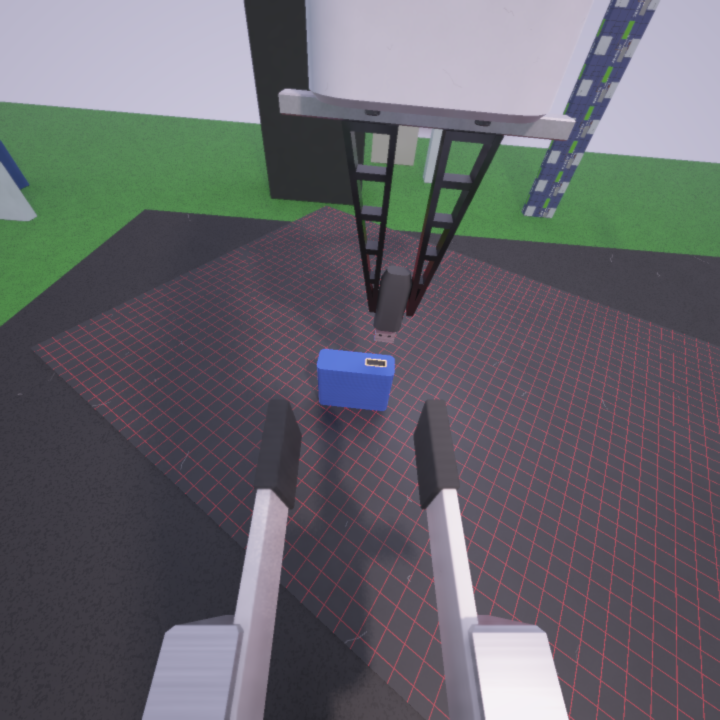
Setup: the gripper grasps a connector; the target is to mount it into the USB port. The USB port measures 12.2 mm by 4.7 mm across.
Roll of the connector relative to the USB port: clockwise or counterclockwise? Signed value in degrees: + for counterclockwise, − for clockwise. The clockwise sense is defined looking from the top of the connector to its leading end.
0
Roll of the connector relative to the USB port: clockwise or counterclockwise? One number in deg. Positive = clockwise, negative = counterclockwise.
0
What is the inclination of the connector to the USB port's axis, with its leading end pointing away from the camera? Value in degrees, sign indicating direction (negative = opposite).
+4
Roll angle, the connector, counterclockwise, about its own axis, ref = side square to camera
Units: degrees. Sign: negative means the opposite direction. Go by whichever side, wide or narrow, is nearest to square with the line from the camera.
+6
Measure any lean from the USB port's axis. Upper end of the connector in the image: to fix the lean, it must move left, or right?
left
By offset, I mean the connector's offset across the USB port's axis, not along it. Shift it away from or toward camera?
Toward
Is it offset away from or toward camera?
Away
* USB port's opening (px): (375, 362)
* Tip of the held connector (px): (383, 339)
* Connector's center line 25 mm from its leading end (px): (390, 309)
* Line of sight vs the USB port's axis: 43°
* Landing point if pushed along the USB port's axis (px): (380, 358)
